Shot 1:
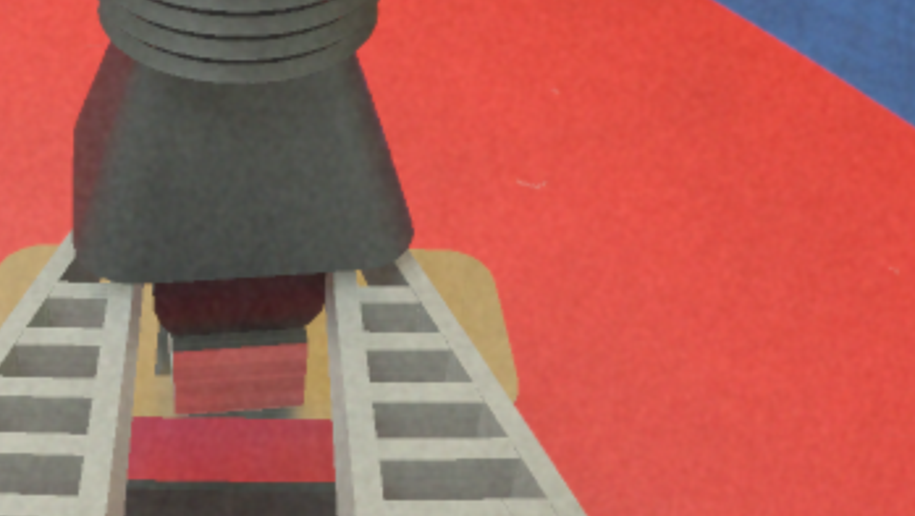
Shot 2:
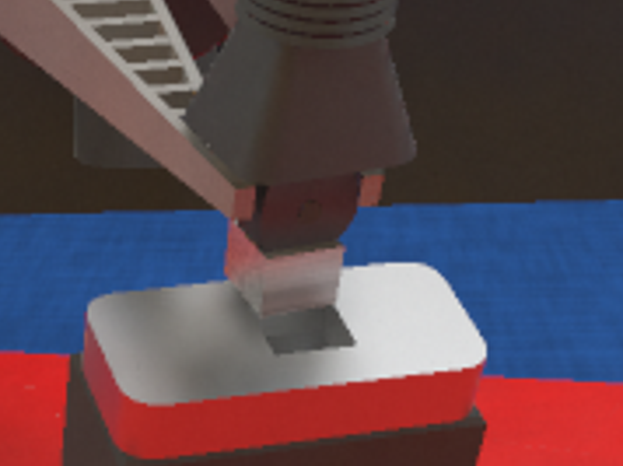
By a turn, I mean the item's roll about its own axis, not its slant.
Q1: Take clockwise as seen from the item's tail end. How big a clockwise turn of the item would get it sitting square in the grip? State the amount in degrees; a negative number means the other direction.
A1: 6
